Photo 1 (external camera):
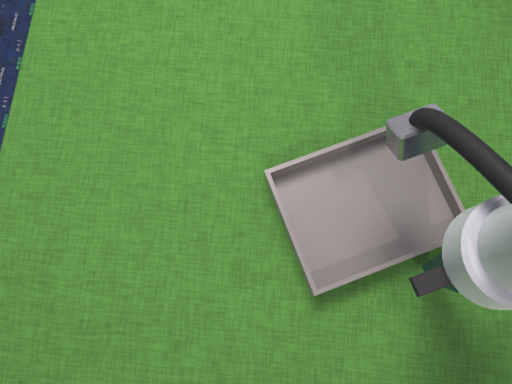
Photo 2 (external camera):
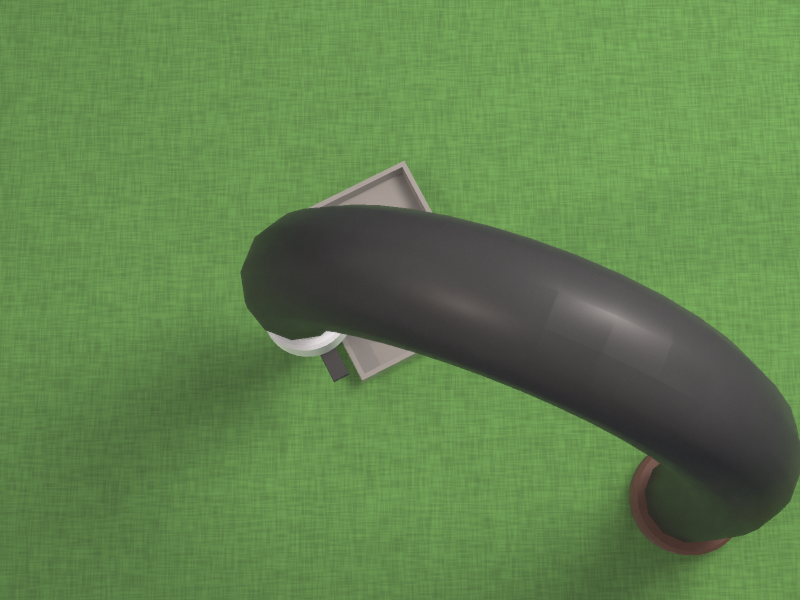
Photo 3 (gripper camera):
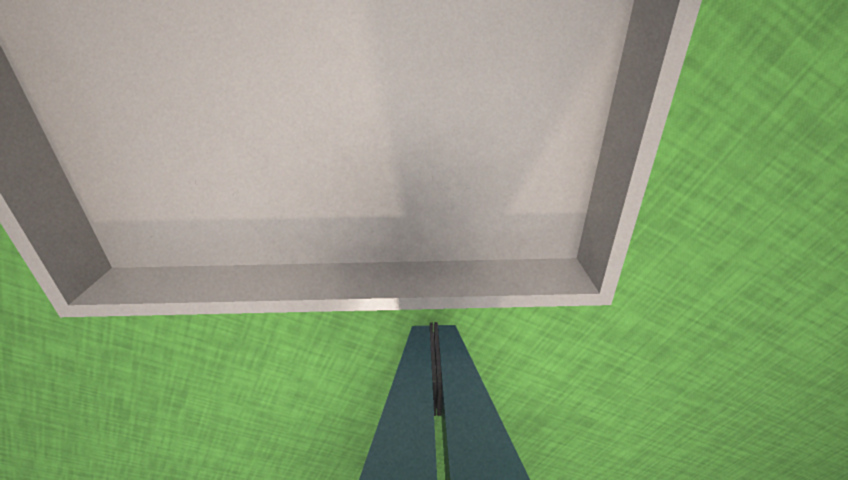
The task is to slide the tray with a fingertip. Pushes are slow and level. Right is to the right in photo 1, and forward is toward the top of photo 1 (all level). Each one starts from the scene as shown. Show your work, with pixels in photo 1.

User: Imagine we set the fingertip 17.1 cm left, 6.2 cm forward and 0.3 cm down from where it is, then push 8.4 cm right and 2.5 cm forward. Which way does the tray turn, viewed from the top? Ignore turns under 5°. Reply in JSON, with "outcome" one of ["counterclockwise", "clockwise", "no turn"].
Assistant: Center of mass: [364, 204]
Path: [228, 200] to [324, 173]
Looking along the push, its line passes 3.7 cm left of the center of mass.
Pushing on the left turns it clockwise.
Answer: {"outcome": "clockwise"}

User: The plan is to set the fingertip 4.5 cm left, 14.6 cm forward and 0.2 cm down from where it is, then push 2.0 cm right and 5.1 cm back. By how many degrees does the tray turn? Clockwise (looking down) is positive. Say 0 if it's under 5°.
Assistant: Center of mass: [364, 204]
Path: [367, 110] to [392, 163]
Looking along the push, its line passes 3.6 cm left of the center of mass.
Pushing on the left turns it clockwise.
Answer: 15

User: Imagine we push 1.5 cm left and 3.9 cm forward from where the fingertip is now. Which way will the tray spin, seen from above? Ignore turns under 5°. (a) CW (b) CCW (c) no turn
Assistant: Center of mass: [364, 204]
Path: [431, 271] to [409, 225]
Looking along the push, its line passes 2.6 cm right of the center of mass.
Pushing on the right turns it counterclockwise.
Answer: b

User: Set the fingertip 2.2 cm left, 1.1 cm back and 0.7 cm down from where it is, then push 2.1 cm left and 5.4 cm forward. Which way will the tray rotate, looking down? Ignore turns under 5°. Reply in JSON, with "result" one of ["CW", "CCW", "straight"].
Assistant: Center of mass: [364, 204]
Path: [402, 284] to [374, 221]
Looking along the push, its line passes 0.1 cm right of the center of mass.
That leaves almost no lever to turn it.
Answer: {"result": "straight"}

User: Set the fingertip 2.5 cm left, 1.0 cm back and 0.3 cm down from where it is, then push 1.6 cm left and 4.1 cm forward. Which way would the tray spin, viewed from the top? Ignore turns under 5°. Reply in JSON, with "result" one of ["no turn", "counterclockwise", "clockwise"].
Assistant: Center of mass: [364, 204]
Path: [401, 283] to [380, 235]
Looking along the push, its line passes 0.1 cm left of the center of mass.
That leaves almost no lever to turn it.
Answer: {"result": "no turn"}
